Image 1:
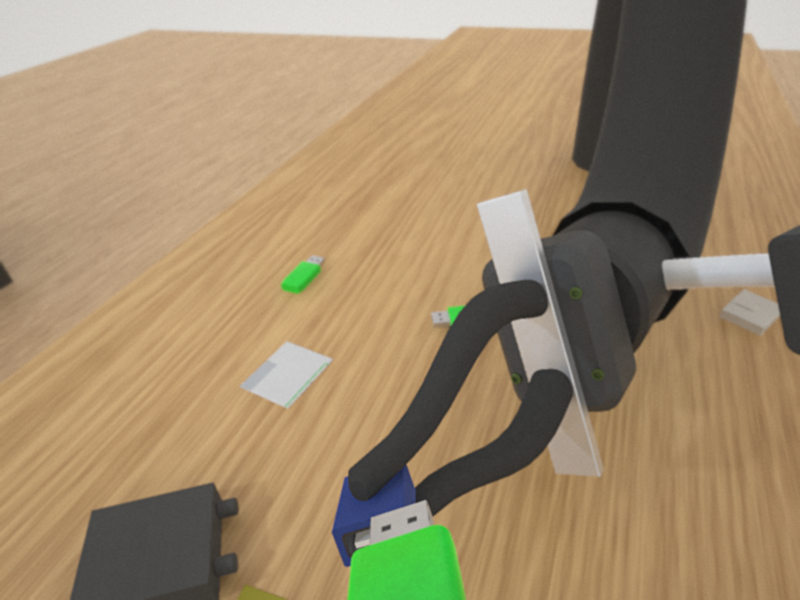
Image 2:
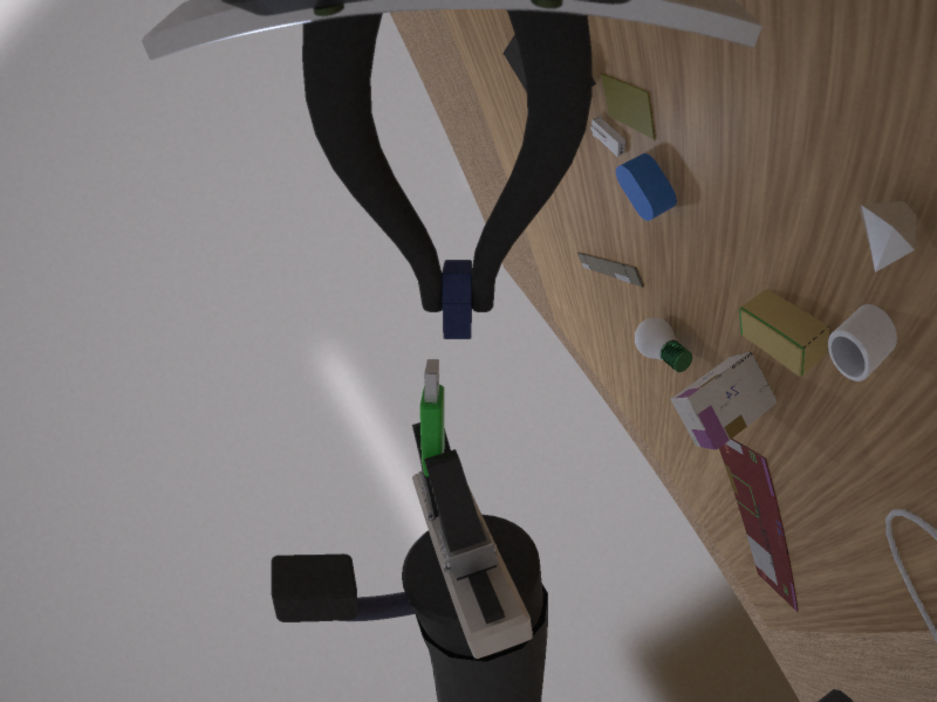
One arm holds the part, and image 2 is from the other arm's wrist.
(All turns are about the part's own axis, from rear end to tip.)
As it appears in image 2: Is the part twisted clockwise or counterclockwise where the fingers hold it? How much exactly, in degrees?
18 degrees clockwise
